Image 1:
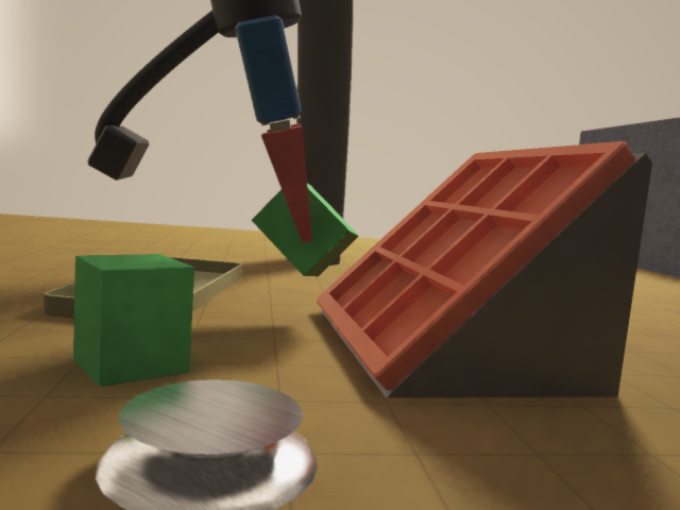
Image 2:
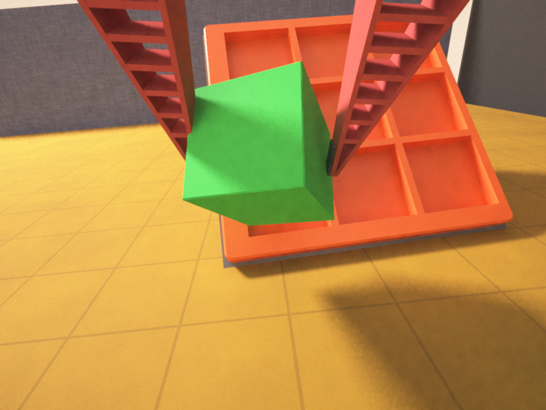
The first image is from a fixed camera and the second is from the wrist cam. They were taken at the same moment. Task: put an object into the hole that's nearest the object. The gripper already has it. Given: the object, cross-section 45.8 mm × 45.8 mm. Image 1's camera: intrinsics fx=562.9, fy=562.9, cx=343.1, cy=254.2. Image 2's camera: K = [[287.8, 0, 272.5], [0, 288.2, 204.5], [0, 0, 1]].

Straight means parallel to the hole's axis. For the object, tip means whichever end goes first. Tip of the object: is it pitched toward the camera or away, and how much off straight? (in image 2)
Away, 10°

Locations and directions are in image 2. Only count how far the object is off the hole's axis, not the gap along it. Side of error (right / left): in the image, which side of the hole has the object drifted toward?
Right

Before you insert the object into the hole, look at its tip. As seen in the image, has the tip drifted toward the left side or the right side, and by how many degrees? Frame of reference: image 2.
The right side, 22 degrees

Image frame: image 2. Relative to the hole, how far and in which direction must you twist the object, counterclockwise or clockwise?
Twist it 9° counterclockwise.

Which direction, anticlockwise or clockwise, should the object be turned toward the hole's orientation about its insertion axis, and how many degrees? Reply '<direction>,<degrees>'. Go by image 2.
anticlockwise,9

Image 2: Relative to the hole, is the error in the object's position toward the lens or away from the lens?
Toward the lens
